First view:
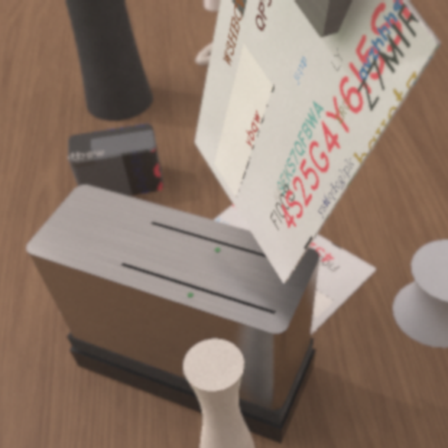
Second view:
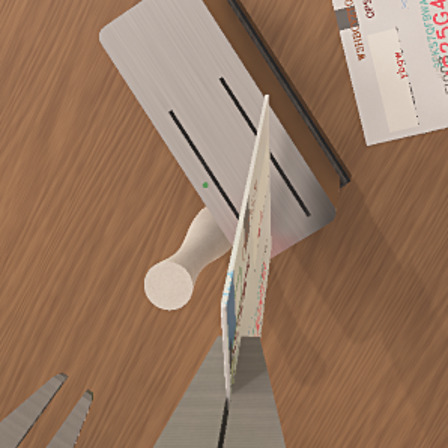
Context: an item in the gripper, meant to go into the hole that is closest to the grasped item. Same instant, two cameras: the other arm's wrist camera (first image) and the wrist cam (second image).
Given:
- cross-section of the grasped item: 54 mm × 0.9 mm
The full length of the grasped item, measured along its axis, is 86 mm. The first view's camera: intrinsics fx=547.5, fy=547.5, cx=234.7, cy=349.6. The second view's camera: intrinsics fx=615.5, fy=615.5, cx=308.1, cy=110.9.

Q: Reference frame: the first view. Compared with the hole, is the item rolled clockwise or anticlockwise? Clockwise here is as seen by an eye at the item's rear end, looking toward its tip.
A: clockwise
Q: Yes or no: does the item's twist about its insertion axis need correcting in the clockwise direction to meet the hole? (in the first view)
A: No
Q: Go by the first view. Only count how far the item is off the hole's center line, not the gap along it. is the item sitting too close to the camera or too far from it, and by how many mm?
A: too close to the camera, 3.5 mm
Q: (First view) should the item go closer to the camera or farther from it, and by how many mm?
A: farther from the camera, 3.5 mm
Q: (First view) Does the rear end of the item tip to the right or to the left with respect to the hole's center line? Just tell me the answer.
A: right
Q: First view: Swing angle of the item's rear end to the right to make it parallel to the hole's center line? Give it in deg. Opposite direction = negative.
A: -13
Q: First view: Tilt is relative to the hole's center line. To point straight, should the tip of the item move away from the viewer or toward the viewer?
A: toward
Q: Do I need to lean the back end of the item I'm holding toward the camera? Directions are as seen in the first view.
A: No.
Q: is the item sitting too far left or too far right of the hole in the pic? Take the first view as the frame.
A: too far right
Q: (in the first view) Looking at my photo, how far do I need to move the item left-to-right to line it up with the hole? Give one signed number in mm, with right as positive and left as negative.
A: -6.2 mm
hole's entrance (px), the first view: [222, 243]
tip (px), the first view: [239, 210]
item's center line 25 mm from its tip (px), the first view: [257, 159]
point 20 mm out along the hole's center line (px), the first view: [217, 197]
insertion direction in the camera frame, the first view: [0.05, 0.54, 0.84]
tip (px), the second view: [268, 175]
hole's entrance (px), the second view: [265, 147]
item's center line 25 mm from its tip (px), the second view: [261, 223]
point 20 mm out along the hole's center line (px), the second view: [254, 157]
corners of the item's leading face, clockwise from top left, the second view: [265, 98], [268, 98], [271, 244], [268, 244]
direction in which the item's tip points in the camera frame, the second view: [0.02, -0.42, 0.91]
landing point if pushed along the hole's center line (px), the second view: [276, 165]
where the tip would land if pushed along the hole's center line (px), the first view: [241, 249]
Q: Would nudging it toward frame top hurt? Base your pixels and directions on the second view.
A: No
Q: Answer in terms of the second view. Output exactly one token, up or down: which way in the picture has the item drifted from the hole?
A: down
